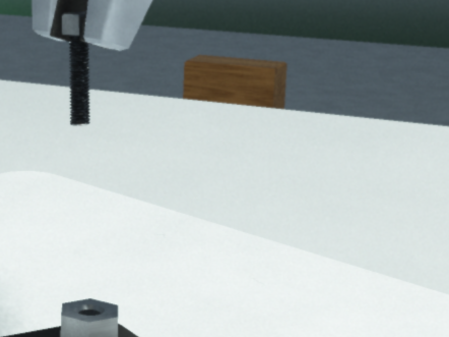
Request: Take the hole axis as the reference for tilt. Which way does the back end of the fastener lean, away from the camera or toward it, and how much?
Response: Away from the camera, 3.6 degrees.
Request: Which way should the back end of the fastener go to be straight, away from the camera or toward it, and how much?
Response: Toward the camera, 3.6 degrees.
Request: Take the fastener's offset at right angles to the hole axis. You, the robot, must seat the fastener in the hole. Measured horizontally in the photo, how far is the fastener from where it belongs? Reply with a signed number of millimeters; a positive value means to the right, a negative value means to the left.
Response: -2.5 mm
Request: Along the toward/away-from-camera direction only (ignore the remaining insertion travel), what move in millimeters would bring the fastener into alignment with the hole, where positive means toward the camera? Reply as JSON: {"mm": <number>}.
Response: {"mm": -2.6}
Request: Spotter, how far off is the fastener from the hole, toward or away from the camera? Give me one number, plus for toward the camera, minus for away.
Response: +2.6 mm
